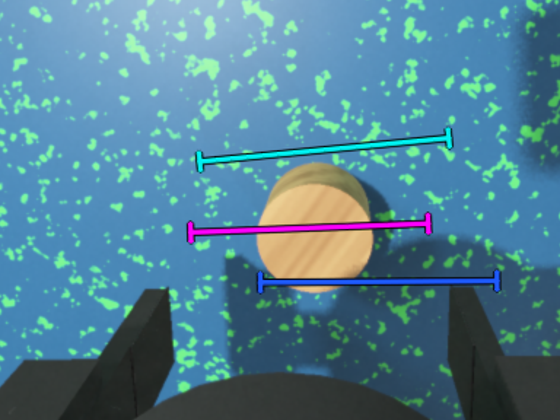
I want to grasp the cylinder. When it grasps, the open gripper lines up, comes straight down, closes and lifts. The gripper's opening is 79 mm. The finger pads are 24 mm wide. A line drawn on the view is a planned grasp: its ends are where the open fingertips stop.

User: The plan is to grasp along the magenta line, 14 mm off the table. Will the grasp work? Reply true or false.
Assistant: true
